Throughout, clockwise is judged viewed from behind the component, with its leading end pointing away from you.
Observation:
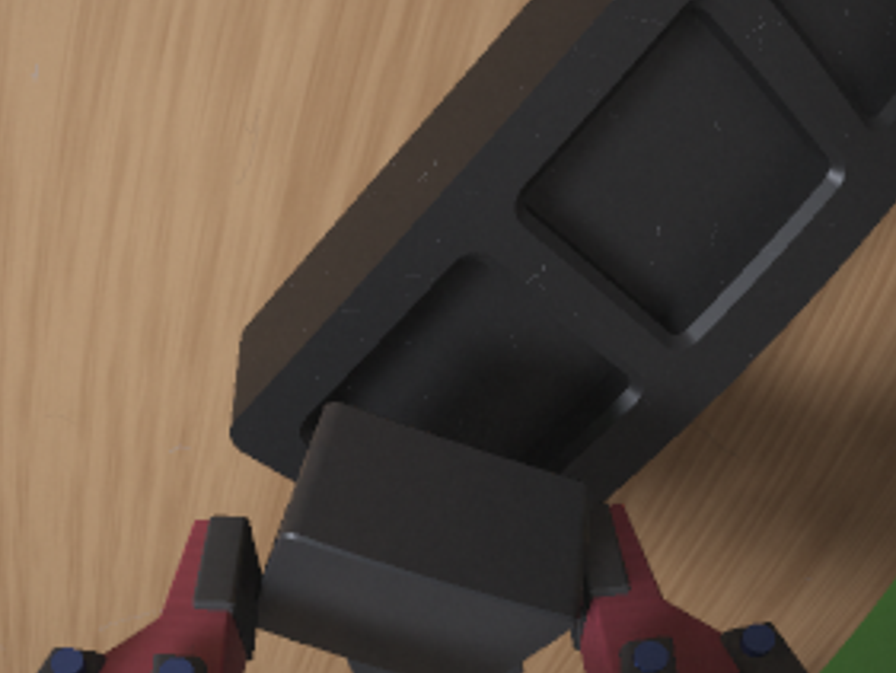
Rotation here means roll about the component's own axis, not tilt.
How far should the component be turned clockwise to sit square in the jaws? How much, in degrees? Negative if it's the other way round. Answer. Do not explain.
-18
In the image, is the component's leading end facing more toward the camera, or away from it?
Away
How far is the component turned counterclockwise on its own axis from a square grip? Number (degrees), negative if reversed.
-18
